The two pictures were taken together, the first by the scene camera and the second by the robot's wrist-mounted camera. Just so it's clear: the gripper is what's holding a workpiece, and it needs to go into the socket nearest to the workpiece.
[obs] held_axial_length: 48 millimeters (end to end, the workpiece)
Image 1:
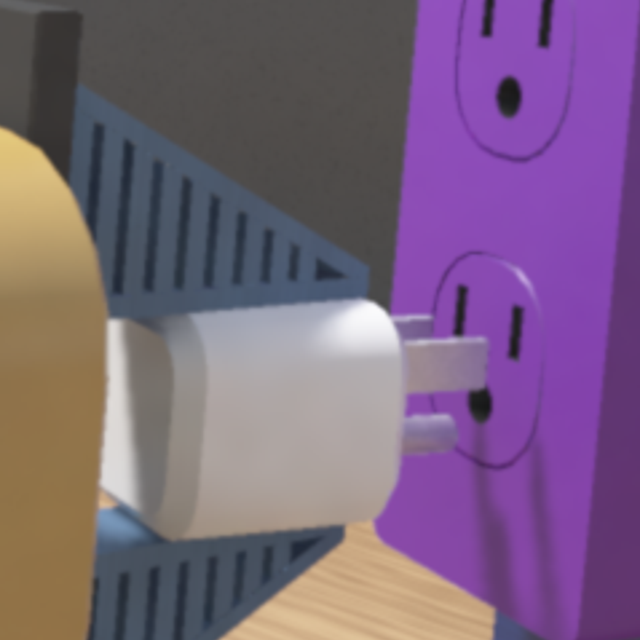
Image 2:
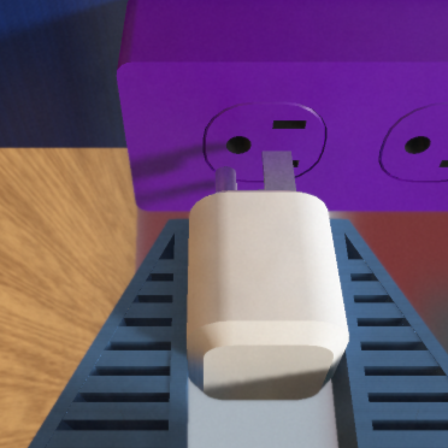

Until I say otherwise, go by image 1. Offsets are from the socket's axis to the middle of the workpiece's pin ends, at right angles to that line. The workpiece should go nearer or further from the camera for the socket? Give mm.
Further, 1.4 mm.
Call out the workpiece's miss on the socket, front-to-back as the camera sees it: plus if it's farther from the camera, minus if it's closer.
-1.4 mm
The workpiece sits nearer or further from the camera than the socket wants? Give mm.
Nearer, 1.4 mm.
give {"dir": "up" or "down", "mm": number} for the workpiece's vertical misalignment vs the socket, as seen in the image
{"dir": "down", "mm": 3.7}
